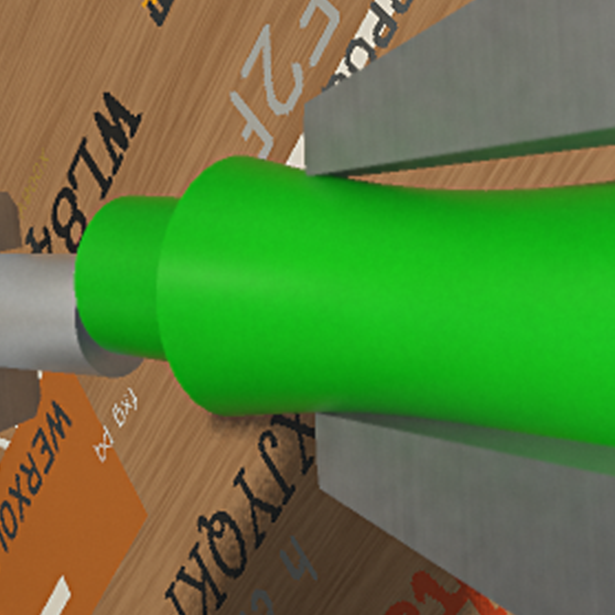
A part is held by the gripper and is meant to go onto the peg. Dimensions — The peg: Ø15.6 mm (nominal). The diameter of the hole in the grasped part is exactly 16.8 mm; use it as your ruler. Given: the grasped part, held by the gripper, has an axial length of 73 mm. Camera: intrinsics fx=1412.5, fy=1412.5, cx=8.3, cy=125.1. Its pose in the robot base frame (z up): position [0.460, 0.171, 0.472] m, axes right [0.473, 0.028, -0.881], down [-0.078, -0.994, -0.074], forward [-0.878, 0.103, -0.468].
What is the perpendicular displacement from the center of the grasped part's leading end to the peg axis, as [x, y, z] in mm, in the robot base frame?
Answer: [-0.2, -5.3, -0.6]
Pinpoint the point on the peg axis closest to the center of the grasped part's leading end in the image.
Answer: (130, 316)
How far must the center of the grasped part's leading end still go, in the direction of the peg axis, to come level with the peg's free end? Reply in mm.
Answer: 2.2 mm
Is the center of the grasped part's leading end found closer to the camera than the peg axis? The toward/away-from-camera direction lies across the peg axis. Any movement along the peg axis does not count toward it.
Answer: yes
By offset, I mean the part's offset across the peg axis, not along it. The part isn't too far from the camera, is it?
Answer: No, it isn't.
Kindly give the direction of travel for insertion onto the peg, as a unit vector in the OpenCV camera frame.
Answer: [-0.69, 0.06, 0.72]
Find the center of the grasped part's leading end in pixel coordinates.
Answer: (127, 274)
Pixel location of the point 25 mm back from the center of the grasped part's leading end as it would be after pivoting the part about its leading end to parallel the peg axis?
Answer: (292, 279)
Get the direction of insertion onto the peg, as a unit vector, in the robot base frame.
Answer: [-0.96, 0.00, 0.26]
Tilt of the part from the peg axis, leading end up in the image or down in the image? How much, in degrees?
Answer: 3 degrees up
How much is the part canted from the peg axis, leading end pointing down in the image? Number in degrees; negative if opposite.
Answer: -3
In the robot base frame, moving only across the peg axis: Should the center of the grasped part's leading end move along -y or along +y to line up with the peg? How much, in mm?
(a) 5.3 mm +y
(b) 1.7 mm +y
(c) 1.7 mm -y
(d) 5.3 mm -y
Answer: d
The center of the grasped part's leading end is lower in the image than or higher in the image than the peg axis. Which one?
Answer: higher
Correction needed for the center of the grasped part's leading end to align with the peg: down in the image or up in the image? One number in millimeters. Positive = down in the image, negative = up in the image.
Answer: +5.3
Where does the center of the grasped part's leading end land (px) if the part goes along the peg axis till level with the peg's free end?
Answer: (114, 274)
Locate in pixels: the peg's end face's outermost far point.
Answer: (157, 317)
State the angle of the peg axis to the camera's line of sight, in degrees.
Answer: 48
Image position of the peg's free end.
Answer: (117, 316)
